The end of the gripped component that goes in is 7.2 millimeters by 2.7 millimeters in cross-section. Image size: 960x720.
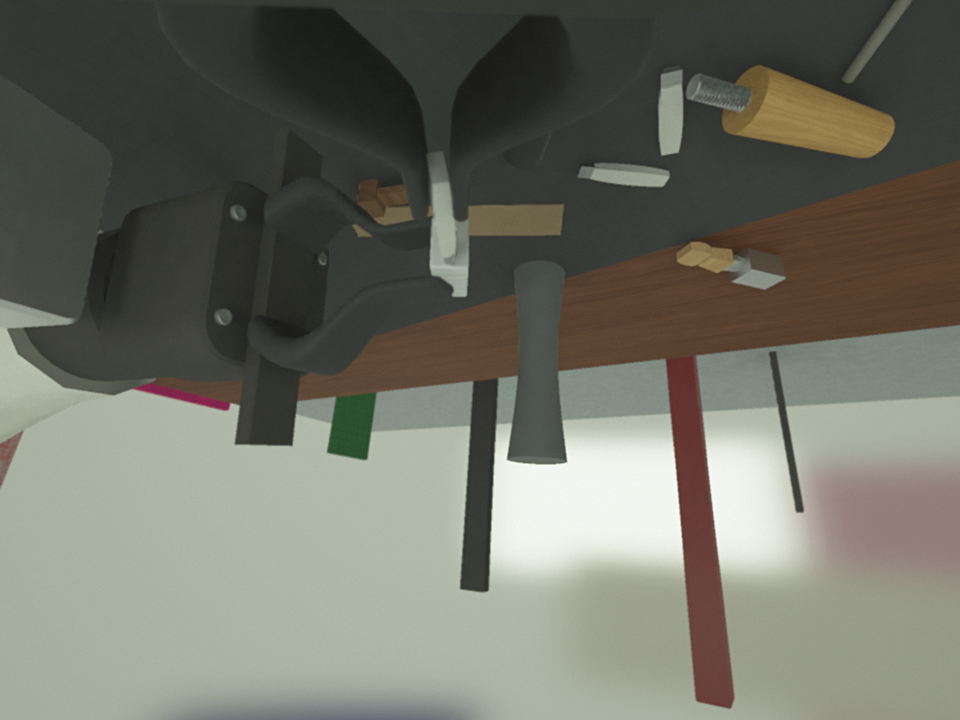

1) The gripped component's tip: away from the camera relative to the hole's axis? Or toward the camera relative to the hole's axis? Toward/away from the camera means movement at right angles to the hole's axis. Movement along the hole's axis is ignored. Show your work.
Tip at (447, 254), hole at (449, 242)
Gap along the axis ≈ 0.2 mm
Pushed straight in, it lands at (447, 255)
Its miss has a component of 13.0 px toward the camera
Scale that way ≈ 3.44 px/mm
Offset = 13.0 / 3.44 = 3.8 mm
=> Toward
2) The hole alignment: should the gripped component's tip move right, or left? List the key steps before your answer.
Tip at (447, 254), hole at (449, 242)
Gap along the axis ≈ 0.2 mm
Pushed straight in, it lands at (447, 255)
Its miss has a component of 2.9 px left
Scale that way ≈ 3.71 px/mm
Offset = 2.9 / 3.71 = 0.8 mm
=> Right
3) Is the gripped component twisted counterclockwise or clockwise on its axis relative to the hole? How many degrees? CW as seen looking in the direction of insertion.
Counterclockwise, 12°
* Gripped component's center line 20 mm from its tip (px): (443, 219)
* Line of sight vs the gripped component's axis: 24°
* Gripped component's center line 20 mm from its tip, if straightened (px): (445, 219)
